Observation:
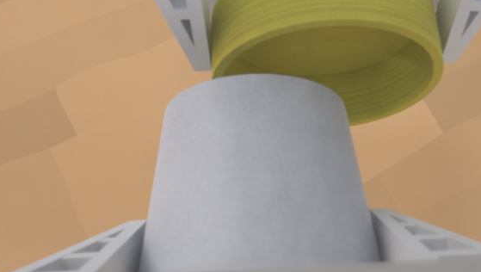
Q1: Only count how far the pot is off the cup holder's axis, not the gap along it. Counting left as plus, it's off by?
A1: 19 mm
